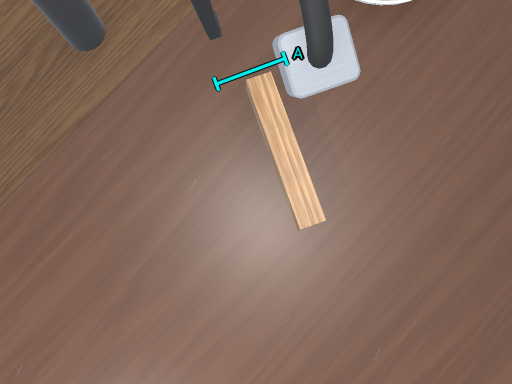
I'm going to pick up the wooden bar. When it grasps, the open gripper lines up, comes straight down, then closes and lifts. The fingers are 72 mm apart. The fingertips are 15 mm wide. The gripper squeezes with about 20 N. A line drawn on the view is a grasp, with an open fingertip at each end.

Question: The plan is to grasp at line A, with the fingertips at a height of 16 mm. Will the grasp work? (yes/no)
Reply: no
